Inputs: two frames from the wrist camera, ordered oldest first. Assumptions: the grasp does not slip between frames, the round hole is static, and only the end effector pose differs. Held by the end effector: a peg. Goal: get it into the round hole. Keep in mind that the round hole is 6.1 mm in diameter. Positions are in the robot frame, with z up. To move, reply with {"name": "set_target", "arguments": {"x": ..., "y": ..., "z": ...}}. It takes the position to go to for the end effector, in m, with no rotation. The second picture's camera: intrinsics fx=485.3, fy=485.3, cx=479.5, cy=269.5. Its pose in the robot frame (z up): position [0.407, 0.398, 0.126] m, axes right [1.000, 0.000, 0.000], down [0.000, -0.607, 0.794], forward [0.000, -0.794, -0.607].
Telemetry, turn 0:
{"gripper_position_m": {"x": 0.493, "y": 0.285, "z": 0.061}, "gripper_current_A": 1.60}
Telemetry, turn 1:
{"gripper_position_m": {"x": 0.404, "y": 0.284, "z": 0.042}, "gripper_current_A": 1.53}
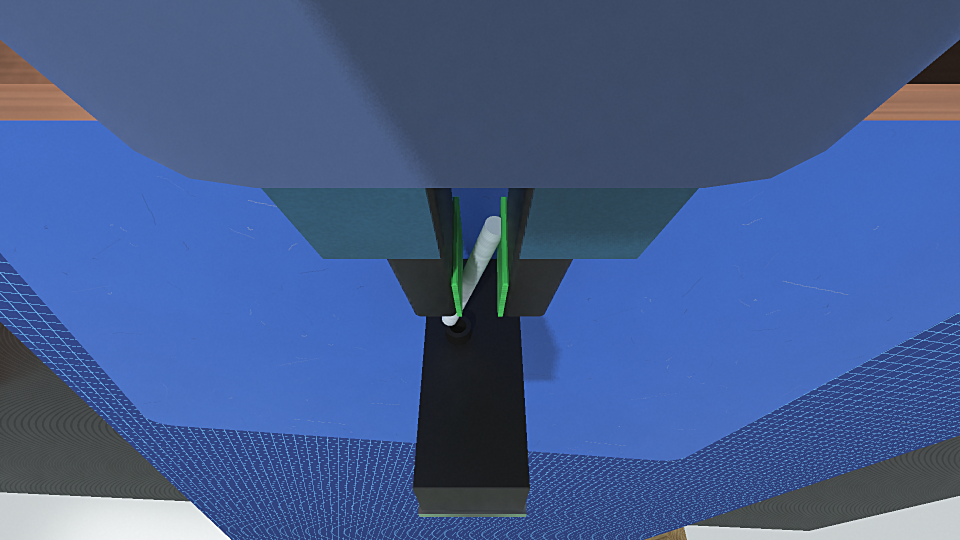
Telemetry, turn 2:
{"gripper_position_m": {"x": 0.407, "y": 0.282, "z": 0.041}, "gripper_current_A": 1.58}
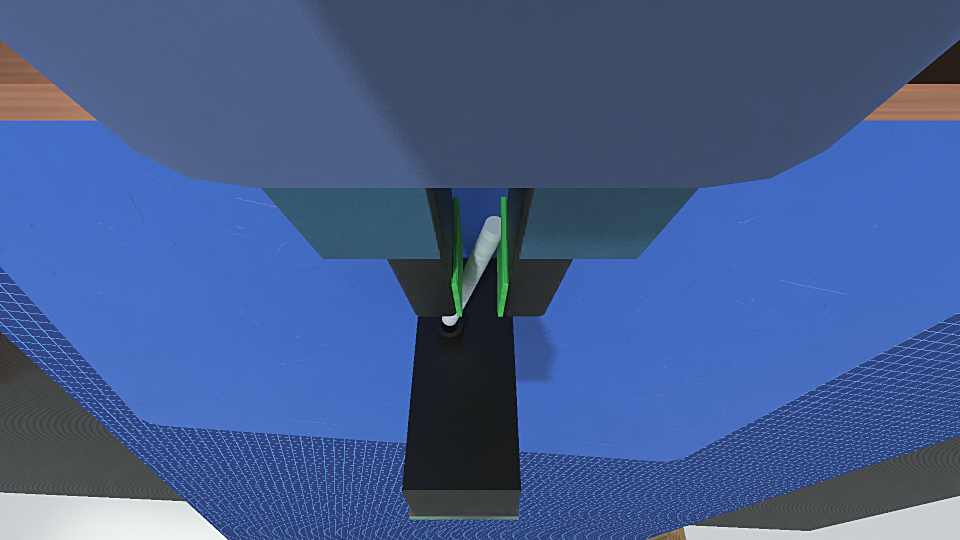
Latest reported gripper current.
1.58 A
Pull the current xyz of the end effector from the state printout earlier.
{"x": 0.407, "y": 0.282, "z": 0.041}
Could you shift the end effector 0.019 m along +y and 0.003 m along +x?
{"name": "set_target", "arguments": {"x": 0.410, "y": 0.301, "z": 0.041}}
